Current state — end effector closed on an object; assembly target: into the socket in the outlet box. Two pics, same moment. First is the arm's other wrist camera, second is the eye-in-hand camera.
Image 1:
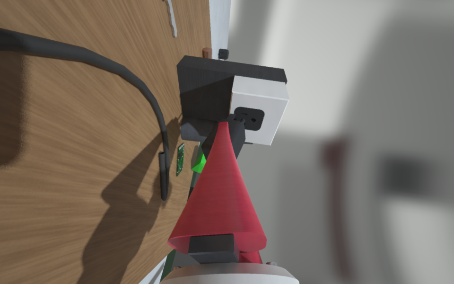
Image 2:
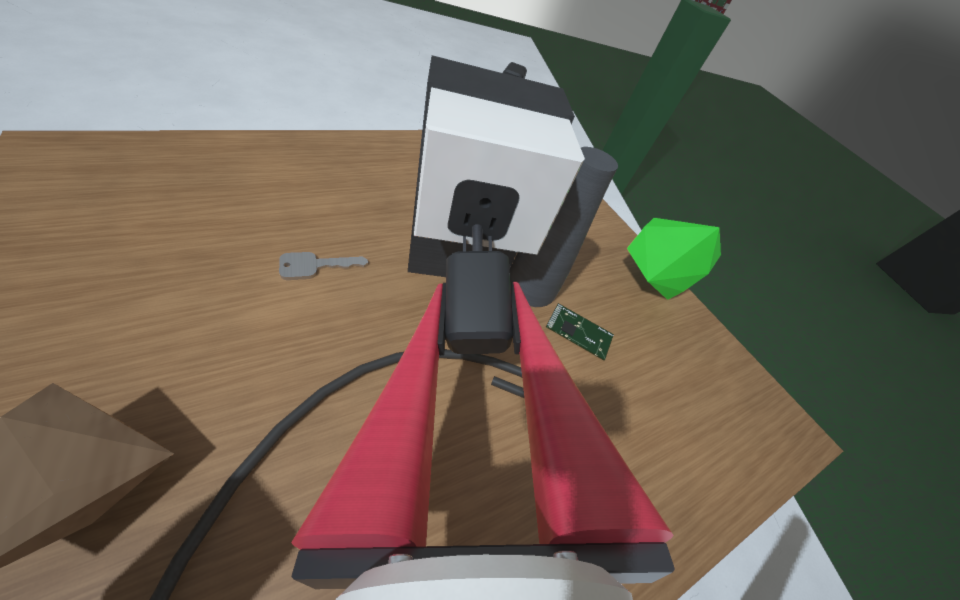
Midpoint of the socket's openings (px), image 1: (247, 119)
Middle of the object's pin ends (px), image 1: (238, 119)
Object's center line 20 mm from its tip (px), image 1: (231, 131)
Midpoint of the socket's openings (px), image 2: (482, 213)
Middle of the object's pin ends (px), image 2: (477, 233)
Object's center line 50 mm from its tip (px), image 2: (478, 330)
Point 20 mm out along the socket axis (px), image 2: (483, 241)
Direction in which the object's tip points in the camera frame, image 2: [-0.02, -0.92, 0.39]
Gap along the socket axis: 2.4 mm
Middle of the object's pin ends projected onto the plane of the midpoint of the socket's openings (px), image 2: (477, 230)
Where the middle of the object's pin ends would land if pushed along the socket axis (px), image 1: (238, 118)

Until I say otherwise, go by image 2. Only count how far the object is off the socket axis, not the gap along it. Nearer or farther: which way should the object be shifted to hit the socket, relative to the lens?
Nearer

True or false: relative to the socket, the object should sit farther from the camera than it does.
False

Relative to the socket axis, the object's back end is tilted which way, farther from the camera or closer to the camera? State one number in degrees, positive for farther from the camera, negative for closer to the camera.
16

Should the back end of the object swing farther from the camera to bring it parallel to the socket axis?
No

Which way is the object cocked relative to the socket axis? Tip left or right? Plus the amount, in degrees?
Right, 1°

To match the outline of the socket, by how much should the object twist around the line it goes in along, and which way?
Clockwise, 14°.

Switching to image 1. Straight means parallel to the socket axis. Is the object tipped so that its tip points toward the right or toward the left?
Its tip points toward the right.

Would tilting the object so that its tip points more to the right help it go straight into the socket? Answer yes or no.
no

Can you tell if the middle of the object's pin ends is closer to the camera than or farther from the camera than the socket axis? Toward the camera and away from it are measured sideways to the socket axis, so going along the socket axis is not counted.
Closer

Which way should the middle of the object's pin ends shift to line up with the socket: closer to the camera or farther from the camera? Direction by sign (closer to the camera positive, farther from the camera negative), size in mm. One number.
-1.2
